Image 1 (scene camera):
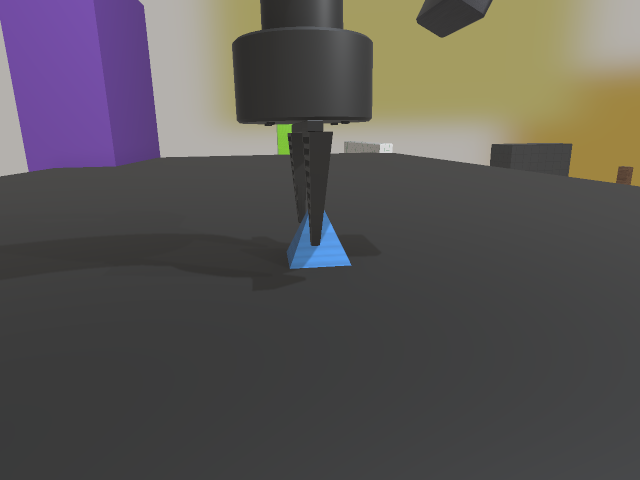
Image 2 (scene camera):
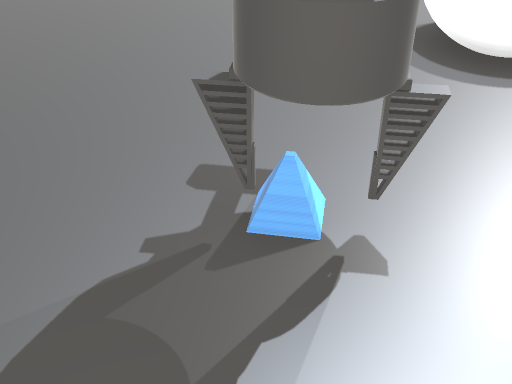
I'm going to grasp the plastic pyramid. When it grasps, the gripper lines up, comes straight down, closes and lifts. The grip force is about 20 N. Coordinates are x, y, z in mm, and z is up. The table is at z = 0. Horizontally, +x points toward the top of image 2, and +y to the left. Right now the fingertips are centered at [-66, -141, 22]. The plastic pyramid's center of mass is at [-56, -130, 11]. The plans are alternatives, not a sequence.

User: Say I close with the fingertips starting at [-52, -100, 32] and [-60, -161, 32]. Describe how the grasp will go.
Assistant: It's held firmly, and lifts cleanly.

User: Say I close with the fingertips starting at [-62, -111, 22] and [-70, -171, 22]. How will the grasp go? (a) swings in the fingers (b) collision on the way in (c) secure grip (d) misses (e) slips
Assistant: c

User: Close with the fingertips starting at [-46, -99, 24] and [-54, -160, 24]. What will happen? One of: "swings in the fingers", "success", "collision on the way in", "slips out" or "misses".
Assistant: success

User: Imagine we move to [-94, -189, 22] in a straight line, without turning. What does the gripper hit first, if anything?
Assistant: The plastic pyramid

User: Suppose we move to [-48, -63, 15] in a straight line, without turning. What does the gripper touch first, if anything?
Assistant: The plastic pyramid

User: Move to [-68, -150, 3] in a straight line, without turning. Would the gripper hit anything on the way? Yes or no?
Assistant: Yes

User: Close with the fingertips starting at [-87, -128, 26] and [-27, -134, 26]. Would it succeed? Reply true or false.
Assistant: true

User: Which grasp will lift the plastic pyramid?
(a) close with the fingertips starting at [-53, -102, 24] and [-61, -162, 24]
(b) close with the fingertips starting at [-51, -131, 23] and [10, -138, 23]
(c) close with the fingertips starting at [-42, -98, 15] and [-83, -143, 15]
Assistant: (a)
